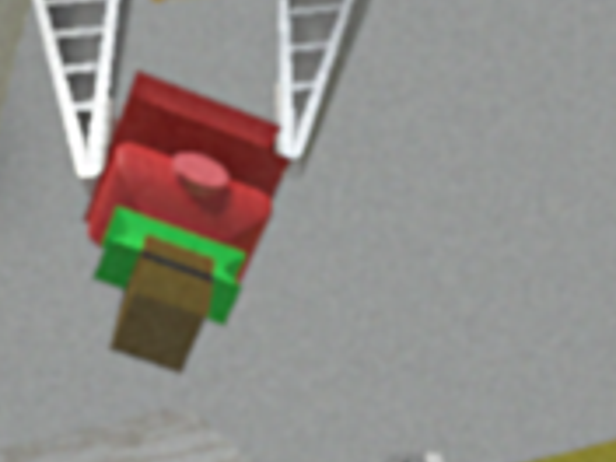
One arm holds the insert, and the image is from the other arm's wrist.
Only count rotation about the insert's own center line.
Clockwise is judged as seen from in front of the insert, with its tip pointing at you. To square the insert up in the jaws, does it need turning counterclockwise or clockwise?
Counterclockwise
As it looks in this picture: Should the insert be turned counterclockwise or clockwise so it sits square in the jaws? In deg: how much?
28° counterclockwise
